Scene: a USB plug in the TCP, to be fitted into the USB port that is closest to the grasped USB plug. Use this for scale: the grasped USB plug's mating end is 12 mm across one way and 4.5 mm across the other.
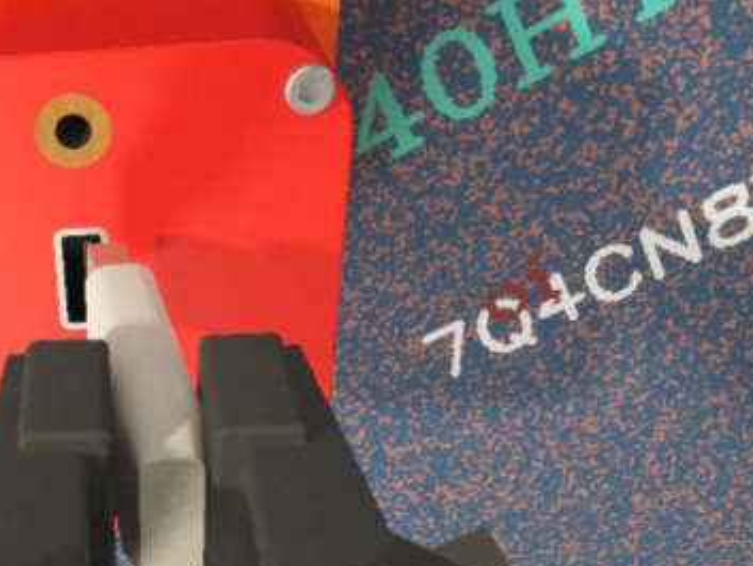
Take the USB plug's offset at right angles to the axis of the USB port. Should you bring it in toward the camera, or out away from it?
Out away from it
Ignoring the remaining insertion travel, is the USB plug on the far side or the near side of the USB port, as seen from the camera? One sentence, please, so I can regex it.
It is on the near side.
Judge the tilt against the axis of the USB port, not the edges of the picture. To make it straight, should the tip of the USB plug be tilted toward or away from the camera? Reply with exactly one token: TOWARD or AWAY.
TOWARD
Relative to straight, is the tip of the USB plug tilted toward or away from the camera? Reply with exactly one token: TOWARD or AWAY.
AWAY
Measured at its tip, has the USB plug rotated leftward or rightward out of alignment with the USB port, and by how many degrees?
Leftward, 6°
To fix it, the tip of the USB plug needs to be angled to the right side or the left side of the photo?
It needs to be angled to the right side.
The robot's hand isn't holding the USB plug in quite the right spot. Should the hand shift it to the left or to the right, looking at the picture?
It should shift it to the left.
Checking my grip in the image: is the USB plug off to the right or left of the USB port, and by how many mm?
Right, 2.9 mm
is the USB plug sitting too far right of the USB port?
yes
